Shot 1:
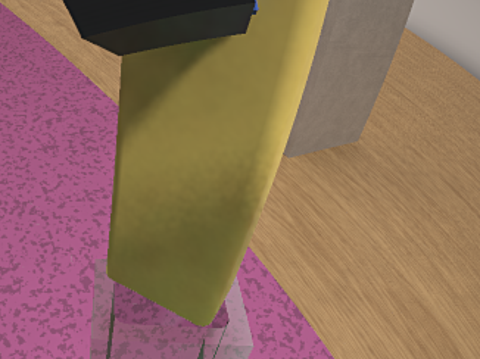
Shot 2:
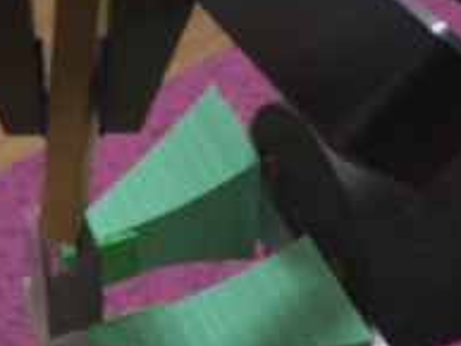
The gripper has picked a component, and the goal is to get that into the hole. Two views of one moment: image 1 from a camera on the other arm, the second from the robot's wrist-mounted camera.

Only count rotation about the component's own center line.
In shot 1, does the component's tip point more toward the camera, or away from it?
Away
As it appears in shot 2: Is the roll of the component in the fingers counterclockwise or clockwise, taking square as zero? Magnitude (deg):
16° clockwise
